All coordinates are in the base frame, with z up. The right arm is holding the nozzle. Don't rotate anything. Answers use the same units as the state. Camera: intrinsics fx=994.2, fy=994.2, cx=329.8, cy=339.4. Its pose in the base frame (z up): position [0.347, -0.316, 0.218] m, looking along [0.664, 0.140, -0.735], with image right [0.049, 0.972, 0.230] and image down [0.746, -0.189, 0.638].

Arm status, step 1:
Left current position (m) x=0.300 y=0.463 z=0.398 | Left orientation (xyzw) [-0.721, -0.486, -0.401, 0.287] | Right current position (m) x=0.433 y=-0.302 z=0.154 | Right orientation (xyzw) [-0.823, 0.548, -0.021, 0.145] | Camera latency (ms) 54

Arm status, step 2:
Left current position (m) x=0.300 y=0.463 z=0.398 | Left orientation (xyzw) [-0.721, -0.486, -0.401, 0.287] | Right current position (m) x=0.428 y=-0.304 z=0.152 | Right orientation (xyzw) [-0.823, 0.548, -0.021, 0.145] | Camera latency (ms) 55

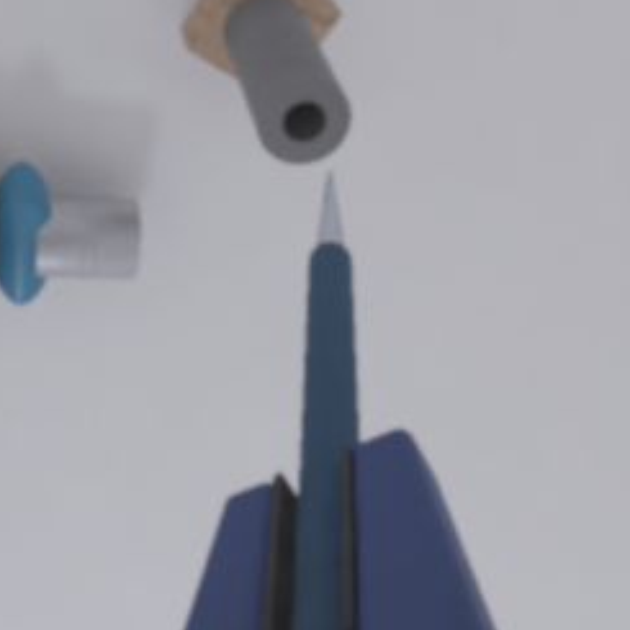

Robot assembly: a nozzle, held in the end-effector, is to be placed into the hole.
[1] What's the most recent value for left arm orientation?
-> [-0.721, -0.486, -0.401, 0.287]

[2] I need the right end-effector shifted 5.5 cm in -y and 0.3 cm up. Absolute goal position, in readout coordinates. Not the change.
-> x=0.428 y=-0.359 z=0.155
